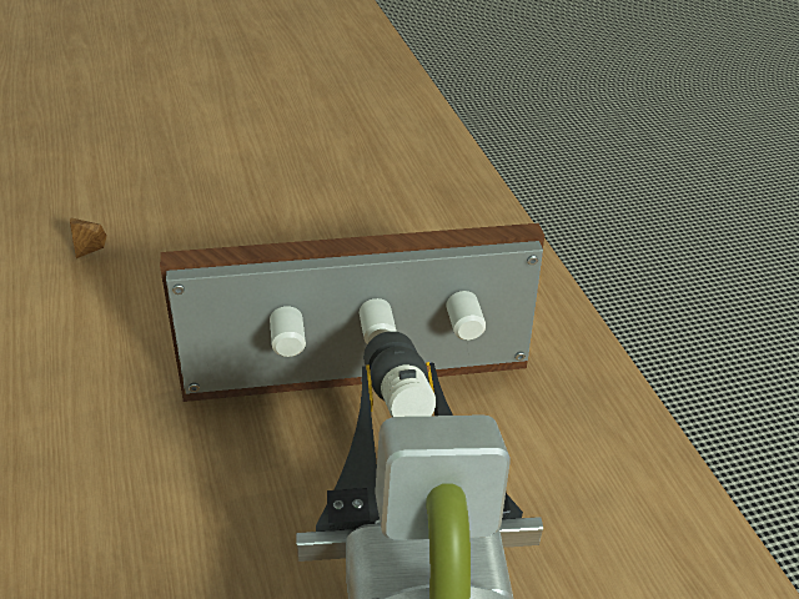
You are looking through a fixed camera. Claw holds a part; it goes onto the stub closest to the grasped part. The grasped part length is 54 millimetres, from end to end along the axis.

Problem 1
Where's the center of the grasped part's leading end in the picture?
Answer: [389, 354]

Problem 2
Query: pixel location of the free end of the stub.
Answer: [381, 338]

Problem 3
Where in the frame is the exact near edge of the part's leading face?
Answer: [383, 332]

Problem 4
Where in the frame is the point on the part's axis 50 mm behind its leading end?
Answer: [411, 402]

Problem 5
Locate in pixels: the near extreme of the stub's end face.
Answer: [379, 329]

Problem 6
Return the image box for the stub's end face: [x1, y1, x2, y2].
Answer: [368, 328, 393, 348]

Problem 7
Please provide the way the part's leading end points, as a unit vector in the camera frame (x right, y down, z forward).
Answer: [-0.22, -0.38, 0.90]

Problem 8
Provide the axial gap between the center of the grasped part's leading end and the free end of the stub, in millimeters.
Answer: 14.6 mm

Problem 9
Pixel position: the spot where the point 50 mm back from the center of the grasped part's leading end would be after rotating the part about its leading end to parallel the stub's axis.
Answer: [405, 426]

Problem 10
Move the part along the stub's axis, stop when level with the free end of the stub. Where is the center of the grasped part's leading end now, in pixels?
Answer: [384, 335]

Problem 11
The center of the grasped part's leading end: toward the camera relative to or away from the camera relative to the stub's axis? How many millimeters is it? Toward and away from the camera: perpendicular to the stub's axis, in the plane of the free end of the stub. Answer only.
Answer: Toward, 1.4 mm

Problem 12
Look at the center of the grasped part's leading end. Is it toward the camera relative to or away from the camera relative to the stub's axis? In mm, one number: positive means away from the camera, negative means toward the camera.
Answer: -1.4

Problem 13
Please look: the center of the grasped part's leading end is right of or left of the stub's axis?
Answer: Right

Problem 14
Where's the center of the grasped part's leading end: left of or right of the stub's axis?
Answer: Right

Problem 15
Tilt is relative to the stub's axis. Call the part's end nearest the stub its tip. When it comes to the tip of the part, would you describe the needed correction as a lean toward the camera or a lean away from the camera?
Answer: Toward

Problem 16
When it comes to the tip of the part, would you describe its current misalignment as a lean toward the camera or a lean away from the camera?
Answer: Away

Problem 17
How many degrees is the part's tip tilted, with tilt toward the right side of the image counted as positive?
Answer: -6°

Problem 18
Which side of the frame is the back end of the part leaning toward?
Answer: Right
